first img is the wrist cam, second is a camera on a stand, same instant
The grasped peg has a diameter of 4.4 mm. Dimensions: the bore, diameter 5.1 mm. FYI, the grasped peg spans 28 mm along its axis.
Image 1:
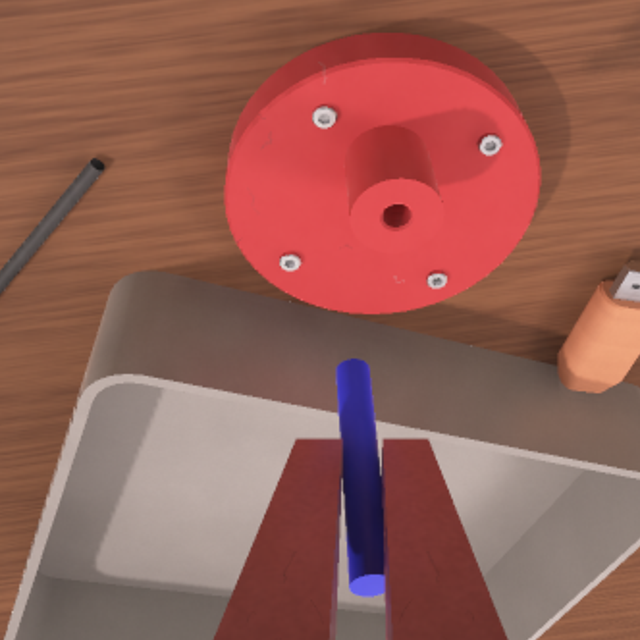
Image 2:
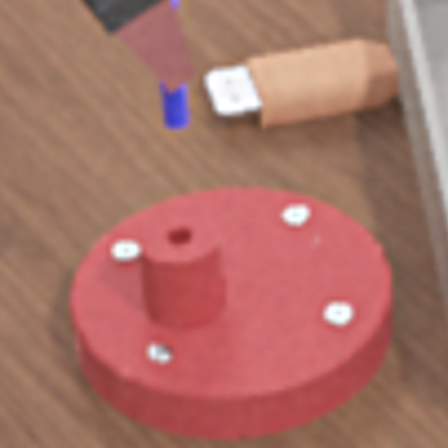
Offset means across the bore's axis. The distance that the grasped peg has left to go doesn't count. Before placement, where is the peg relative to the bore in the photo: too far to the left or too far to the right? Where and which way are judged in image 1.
It's too far to the left.

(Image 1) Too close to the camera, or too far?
Too close.

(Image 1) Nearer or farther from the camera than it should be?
nearer
